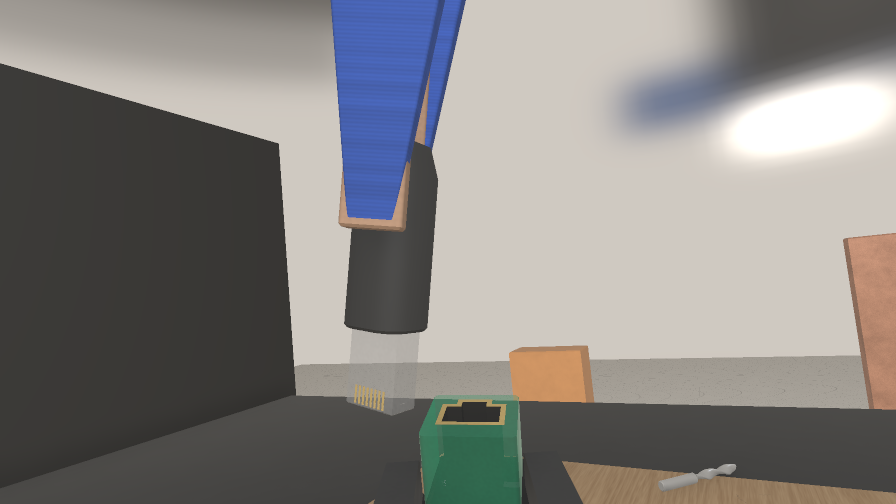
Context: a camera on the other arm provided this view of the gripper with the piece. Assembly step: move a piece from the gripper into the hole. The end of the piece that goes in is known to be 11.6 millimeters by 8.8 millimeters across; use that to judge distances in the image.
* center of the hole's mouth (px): x=471, y=413
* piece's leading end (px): x=380, y=405
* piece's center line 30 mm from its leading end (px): x=391, y=251
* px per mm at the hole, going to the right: 4.6
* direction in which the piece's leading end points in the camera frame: [-0.07, 1.00, -0.03]
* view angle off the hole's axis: 64°
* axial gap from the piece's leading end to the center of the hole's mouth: 8.4 mm
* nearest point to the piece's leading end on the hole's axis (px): x=469, y=377
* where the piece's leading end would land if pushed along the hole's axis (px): x=384, y=446

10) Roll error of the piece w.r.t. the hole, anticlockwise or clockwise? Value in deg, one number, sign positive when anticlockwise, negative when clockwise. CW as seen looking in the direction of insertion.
-25

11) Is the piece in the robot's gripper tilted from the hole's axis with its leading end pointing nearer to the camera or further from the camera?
nearer

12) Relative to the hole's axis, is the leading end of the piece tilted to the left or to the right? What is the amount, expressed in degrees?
left, 9°

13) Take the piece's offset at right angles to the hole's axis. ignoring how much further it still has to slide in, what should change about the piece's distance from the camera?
make it farther
